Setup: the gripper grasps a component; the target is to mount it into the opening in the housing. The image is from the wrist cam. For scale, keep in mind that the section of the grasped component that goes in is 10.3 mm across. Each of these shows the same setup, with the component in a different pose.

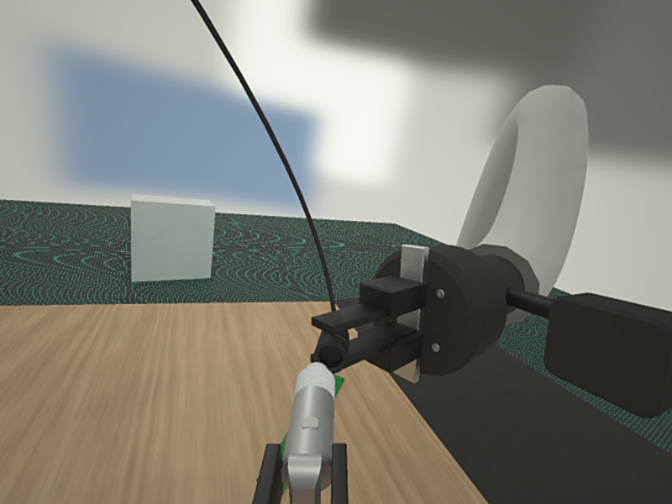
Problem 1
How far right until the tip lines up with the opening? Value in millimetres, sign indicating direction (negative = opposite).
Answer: 4
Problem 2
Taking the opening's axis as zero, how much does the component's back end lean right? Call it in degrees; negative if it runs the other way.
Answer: 7
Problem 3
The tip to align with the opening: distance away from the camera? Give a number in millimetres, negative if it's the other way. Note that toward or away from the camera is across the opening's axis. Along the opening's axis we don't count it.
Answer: -6

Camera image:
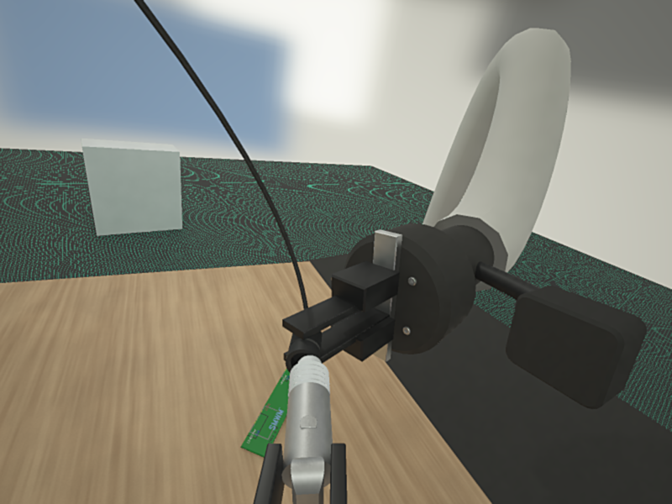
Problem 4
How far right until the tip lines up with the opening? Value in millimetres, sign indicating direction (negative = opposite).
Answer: -3
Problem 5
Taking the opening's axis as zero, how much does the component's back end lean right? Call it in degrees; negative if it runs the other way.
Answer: 5
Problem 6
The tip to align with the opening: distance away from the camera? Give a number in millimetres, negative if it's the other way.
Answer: 3

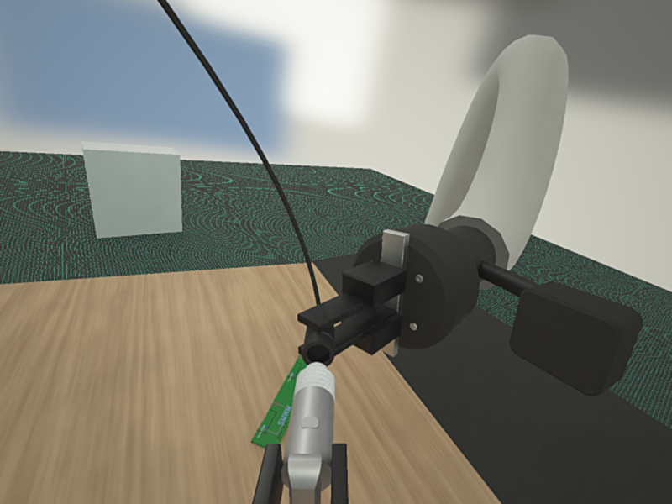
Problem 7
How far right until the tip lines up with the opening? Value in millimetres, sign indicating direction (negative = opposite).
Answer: 0
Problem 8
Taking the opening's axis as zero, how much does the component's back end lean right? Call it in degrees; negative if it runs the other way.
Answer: 0
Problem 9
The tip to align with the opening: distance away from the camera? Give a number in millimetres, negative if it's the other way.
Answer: 0

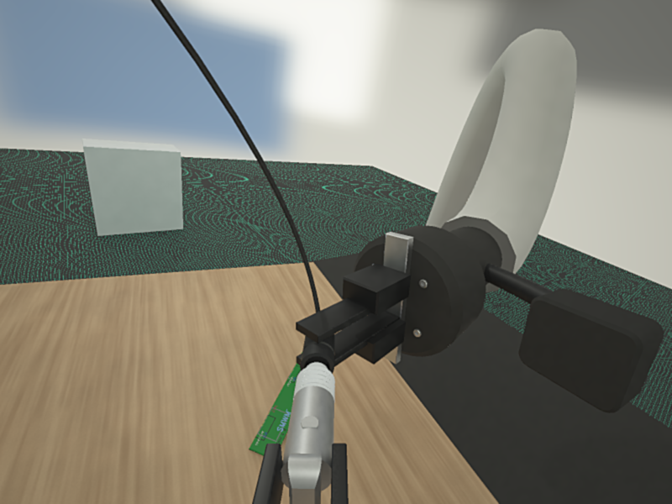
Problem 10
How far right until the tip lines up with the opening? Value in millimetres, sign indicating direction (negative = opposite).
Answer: 0
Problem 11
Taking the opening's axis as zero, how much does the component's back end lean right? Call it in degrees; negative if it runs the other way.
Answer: 0
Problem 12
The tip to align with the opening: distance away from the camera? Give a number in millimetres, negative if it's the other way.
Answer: 0
